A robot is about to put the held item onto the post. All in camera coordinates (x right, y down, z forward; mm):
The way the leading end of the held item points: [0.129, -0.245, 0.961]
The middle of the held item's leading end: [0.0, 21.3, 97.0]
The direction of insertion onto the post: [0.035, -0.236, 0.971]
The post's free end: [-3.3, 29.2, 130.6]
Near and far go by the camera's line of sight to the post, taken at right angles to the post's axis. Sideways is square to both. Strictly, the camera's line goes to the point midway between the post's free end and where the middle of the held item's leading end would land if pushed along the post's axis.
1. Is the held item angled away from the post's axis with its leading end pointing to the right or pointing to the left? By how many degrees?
5 degrees right

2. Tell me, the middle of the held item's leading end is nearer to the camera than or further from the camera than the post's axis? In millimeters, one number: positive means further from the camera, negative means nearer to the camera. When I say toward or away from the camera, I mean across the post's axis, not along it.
-16

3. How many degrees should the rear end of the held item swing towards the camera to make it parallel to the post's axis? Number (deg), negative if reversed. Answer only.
+1

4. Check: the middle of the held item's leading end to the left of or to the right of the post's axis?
Right
